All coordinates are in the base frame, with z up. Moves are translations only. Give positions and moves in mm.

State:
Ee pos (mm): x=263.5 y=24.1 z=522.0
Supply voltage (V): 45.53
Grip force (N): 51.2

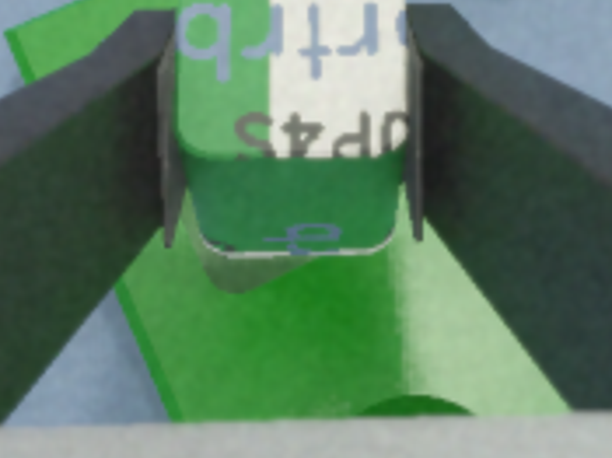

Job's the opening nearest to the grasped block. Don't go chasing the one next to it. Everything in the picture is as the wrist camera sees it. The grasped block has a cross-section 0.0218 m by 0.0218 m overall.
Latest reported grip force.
51.2 N
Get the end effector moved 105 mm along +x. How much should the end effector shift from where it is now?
x=105.0 y=0.0 z=0.0
